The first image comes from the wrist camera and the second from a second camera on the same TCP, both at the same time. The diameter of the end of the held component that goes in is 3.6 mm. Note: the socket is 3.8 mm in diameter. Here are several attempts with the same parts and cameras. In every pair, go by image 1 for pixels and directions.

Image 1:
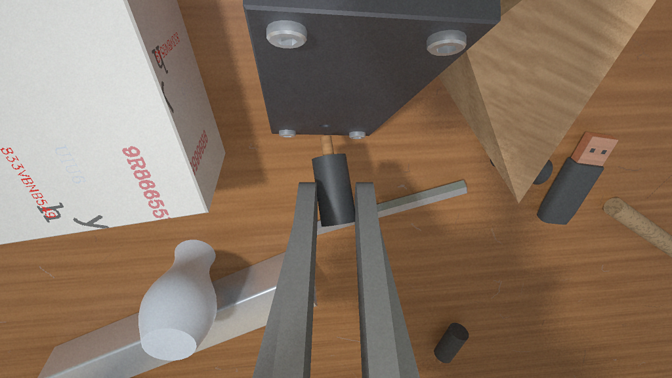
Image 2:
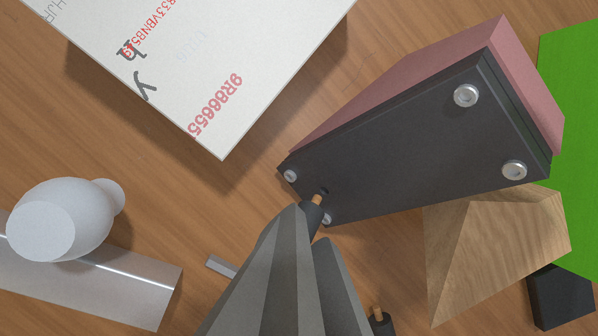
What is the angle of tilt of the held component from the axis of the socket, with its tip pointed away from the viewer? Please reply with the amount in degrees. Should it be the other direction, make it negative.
0
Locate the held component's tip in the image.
[325, 136]
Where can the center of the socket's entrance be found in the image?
[325, 125]
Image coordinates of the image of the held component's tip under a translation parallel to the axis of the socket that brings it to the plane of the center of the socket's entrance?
[325, 127]

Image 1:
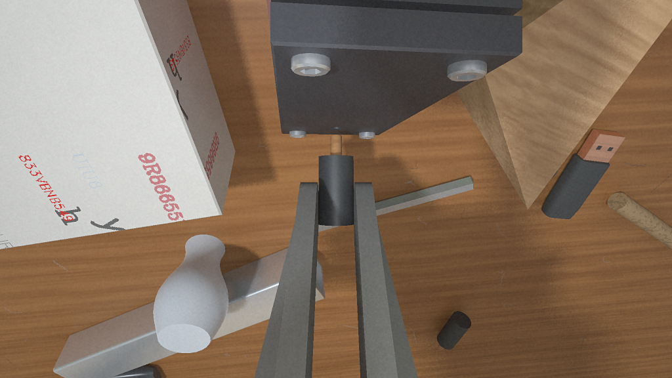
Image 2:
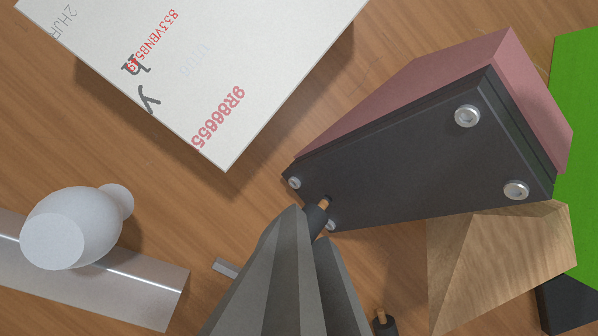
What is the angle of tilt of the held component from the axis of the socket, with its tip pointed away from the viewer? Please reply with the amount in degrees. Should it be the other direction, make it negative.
0
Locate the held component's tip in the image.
[336, 135]
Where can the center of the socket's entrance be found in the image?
[336, 128]
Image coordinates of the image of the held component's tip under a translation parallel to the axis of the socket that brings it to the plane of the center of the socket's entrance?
[336, 128]

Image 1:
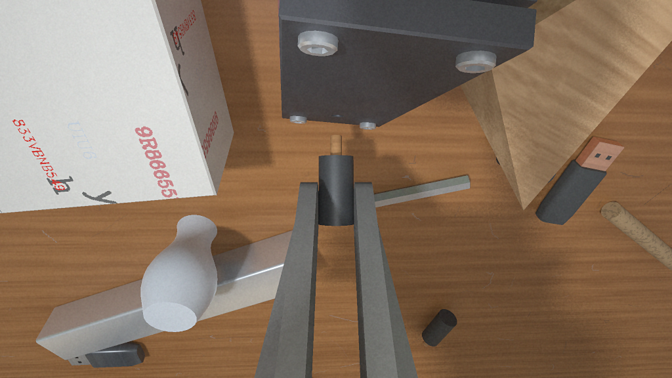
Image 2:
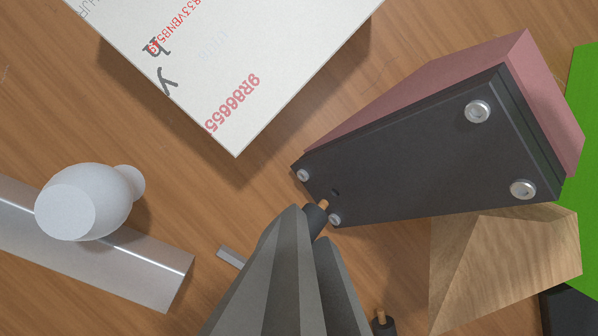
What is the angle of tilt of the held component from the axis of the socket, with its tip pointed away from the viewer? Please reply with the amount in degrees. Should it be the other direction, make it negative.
1
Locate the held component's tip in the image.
[336, 135]
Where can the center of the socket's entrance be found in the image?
[337, 115]
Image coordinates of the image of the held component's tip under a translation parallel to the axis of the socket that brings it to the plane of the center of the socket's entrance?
[337, 116]

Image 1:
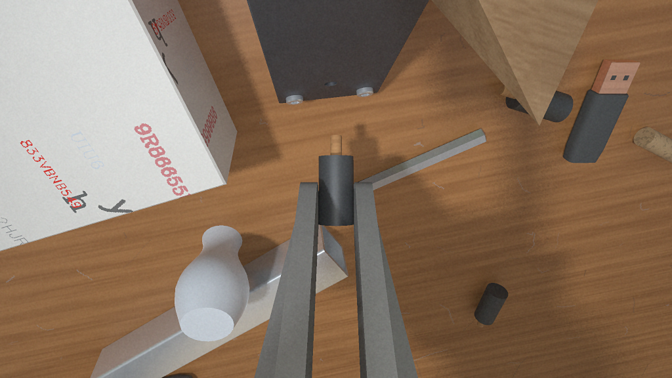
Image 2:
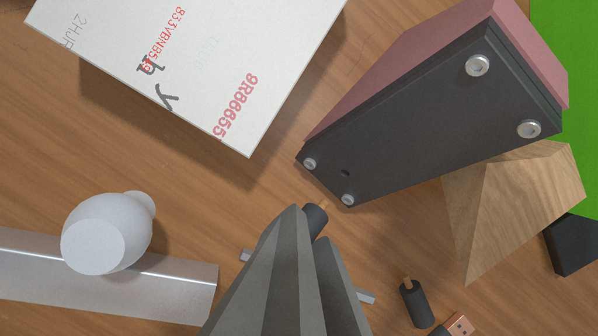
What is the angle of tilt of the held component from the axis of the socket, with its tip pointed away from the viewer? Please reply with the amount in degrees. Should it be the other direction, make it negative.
-3
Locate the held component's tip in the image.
[336, 135]
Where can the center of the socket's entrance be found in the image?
[330, 84]
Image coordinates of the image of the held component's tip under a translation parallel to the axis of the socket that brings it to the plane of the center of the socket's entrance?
[329, 87]

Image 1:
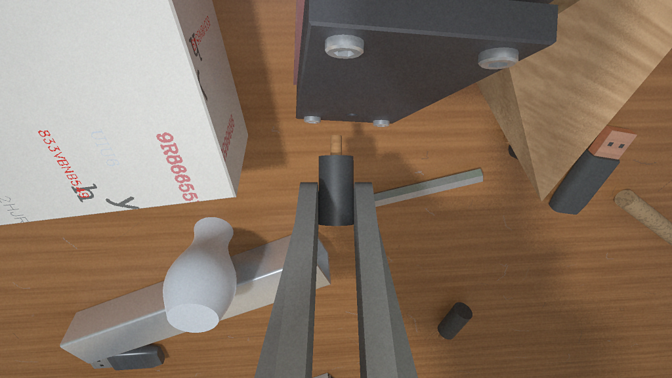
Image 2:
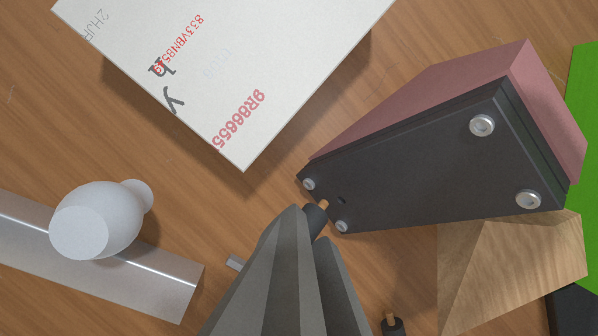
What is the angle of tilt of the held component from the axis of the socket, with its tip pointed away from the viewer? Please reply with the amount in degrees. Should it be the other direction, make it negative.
1
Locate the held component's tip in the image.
[336, 135]
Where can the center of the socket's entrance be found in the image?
[351, 114]
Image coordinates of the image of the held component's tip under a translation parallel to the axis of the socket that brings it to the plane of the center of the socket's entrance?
[336, 113]

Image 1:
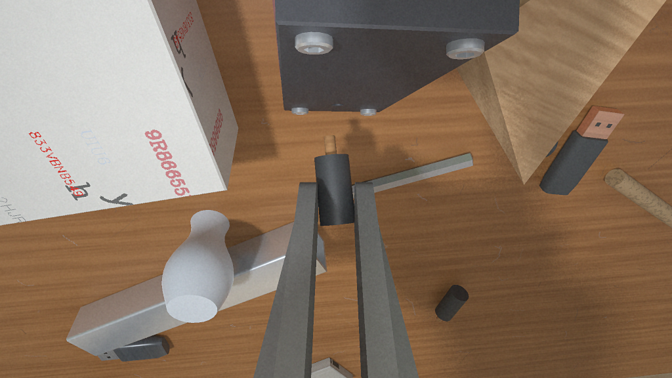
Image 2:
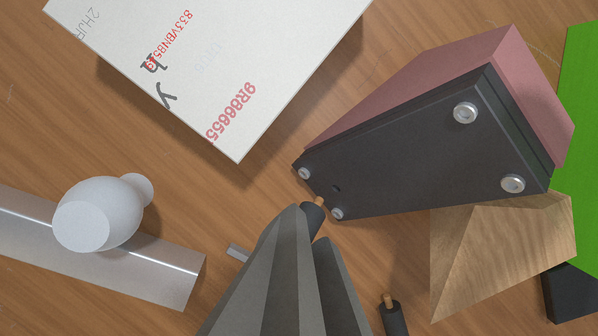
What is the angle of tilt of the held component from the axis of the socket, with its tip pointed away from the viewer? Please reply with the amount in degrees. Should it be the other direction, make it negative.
6
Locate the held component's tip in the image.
[329, 136]
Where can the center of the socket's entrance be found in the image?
[337, 104]
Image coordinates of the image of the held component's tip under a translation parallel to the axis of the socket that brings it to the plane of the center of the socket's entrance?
[329, 104]
